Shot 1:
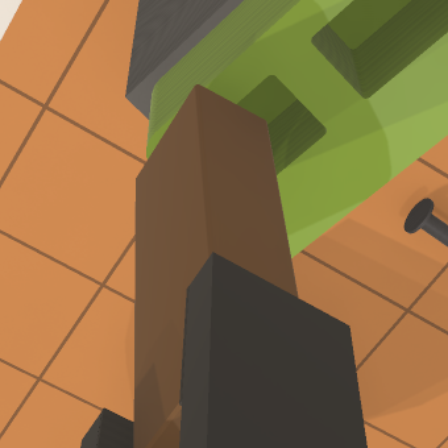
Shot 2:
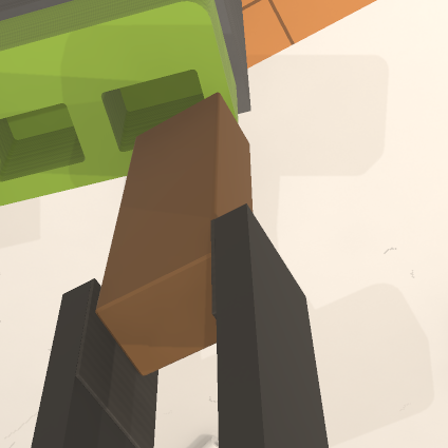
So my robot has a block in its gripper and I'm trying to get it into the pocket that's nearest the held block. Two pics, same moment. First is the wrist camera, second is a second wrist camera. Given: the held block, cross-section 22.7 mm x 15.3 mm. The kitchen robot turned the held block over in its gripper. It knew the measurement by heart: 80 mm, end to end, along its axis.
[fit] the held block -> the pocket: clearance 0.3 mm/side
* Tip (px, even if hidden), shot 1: (200, 150)
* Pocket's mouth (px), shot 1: (253, 142)
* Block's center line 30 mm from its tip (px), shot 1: (207, 236)
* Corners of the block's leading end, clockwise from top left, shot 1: (197, 85), (264, 121), (202, 211), (137, 179)
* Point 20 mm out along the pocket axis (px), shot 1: (257, 192)
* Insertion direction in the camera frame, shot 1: [0.03, -0.59, 0.81]
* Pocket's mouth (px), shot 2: (156, 111)
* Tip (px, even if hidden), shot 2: (192, 140)
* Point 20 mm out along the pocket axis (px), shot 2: (152, 148)
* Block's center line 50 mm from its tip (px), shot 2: (183, 237)
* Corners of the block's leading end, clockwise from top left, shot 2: (137, 137), (218, 93), (248, 144), (168, 186)
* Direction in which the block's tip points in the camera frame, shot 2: [0.08, -0.50, 0.86]
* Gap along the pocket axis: 5 mm
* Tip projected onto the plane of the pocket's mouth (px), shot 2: (192, 132)
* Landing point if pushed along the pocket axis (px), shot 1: (200, 140)

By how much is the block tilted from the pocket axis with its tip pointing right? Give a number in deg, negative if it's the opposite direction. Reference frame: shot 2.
1.3

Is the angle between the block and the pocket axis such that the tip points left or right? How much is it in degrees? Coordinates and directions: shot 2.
Right, 1.3 deg

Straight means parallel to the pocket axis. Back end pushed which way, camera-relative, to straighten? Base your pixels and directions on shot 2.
Away from the camera.

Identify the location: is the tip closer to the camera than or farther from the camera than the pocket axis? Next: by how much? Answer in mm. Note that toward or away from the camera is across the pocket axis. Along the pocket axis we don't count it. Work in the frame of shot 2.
Farther, 5 mm

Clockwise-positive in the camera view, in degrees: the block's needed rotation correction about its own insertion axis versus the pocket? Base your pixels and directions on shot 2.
15.3°

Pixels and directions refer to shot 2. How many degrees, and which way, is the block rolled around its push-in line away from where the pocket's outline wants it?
15.3° counterclockwise.

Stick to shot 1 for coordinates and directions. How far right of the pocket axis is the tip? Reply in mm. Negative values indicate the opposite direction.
-10

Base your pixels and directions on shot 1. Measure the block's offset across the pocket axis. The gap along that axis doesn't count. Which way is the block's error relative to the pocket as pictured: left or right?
Left
